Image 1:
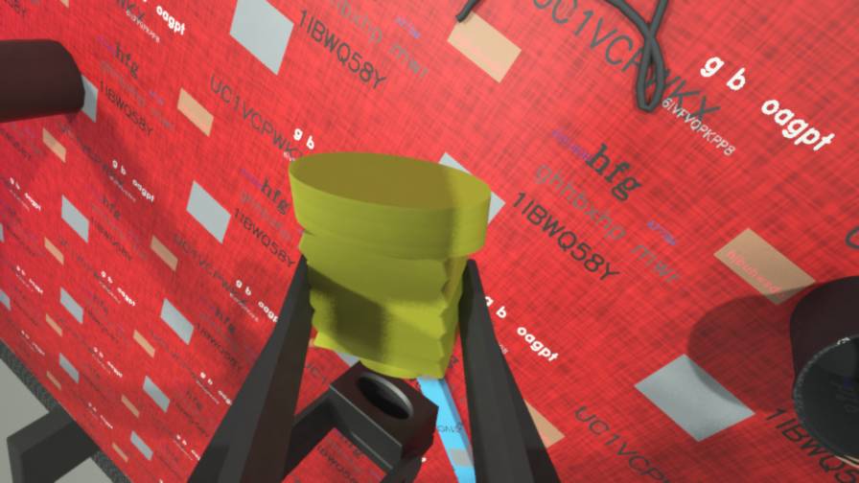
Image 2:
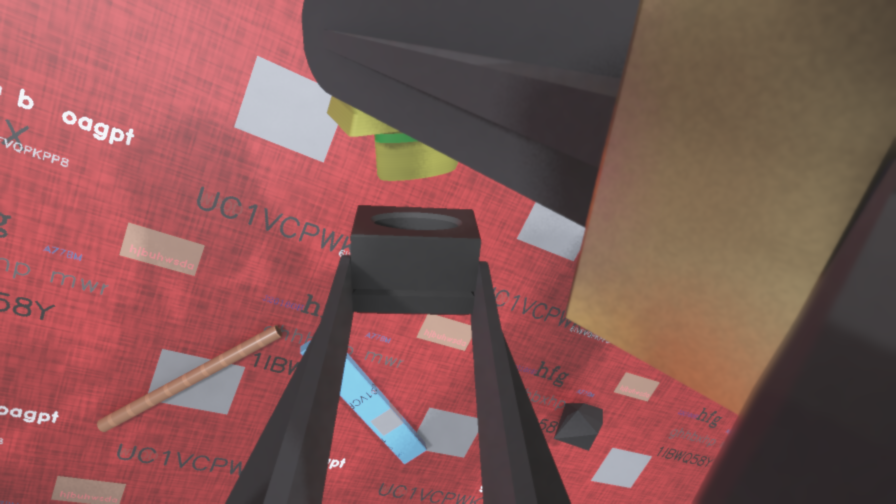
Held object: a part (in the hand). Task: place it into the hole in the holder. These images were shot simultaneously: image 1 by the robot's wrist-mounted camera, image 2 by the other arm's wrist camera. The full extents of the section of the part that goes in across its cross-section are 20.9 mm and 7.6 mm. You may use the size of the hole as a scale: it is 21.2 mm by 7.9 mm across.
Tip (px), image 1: [390, 366]
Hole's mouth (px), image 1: [383, 395]
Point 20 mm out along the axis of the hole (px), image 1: [385, 353]
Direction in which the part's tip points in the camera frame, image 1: [-0.03, 0.83, 0.56]
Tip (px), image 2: [418, 172]
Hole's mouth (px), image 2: [416, 220]
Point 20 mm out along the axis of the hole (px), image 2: [419, 142]
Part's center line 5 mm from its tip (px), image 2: [418, 153]
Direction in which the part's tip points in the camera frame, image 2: [-0.01, 0.86, 0.50]
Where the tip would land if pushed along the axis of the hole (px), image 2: [416, 215]
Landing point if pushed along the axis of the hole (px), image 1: [389, 389]
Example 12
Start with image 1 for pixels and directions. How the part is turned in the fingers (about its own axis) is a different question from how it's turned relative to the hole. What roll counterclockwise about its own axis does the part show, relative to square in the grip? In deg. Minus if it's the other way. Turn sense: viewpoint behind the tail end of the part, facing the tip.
-20
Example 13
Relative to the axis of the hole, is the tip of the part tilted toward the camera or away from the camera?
Toward
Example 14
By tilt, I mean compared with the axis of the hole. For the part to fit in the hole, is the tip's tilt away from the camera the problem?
No
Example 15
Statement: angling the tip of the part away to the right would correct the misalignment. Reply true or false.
false
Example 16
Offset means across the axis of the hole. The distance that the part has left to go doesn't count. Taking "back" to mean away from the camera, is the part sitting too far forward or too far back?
too far back
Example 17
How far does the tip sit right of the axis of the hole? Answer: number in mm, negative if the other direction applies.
+1.9
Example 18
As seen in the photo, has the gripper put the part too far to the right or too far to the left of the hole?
It has put it too far to the right.
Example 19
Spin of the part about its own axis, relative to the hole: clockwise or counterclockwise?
Counterclockwise
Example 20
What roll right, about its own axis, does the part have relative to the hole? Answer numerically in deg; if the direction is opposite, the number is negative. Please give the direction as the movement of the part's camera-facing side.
+21
